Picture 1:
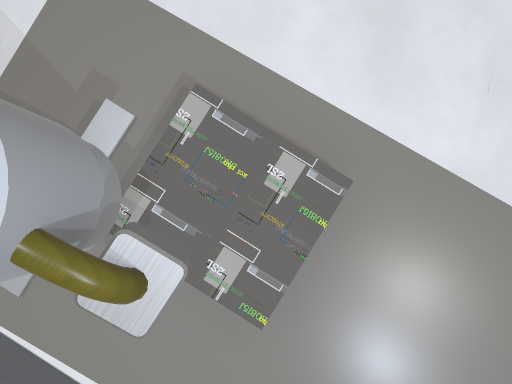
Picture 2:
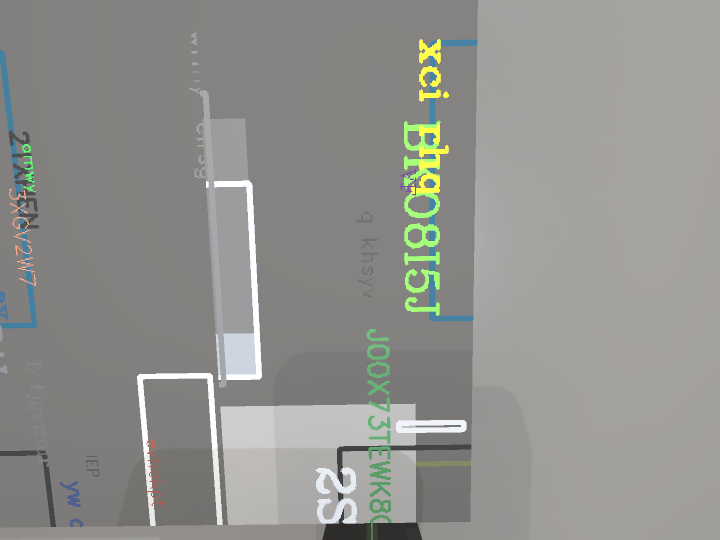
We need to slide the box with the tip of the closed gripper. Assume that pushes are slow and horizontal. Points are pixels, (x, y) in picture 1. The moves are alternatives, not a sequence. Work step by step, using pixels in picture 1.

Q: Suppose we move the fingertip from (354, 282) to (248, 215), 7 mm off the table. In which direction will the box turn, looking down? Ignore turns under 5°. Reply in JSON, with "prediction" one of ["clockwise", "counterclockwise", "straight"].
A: Center of mass: (229, 205)
Looking along the push, its line passes 1 mm right of the center of mass.
That leaves almost no lever to turn it.
Answer: {"prediction": "straight"}

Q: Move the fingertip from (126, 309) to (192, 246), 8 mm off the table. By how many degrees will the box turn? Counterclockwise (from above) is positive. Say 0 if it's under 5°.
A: Center of mass: (229, 205)
Looking along the push, its line passes 2 mm right of the center of mass.
That leaves almost no lever to turn it.
Answer: 0
